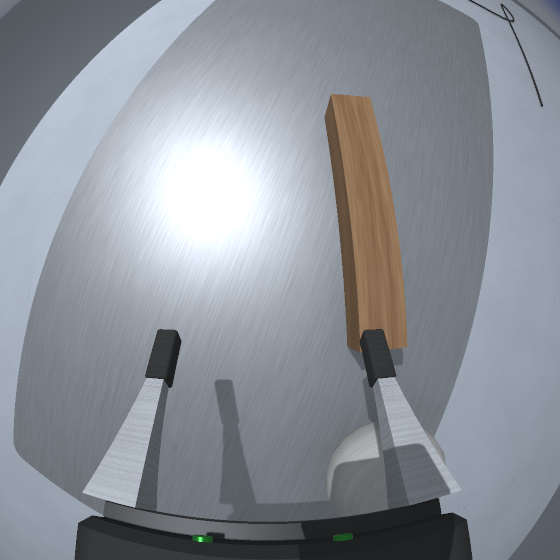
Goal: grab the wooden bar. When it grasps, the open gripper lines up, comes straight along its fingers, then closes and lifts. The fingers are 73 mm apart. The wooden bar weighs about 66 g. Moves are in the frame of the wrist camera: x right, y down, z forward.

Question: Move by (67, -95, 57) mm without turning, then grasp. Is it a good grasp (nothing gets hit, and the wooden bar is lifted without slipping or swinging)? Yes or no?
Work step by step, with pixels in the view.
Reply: Open fingertips: (323, 162) and (427, 173)
Their height above the table: 11 mm
Way in: clear.
The fingers overlap it by 27 mm from their tips.
Width at the pads: 27 mm
Once gripped, the pads press on it about 5° from head-on.
Weight: about 66 g
Center of mass: (364, 211)
The pads can hold that.
Answer: Yes
